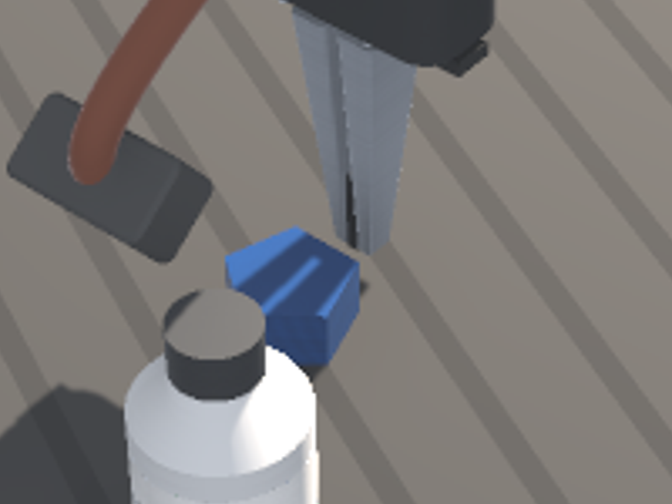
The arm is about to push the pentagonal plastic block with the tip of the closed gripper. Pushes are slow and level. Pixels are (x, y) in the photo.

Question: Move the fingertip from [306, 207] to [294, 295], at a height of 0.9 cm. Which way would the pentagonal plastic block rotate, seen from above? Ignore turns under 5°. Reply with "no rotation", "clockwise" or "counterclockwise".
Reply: no rotation
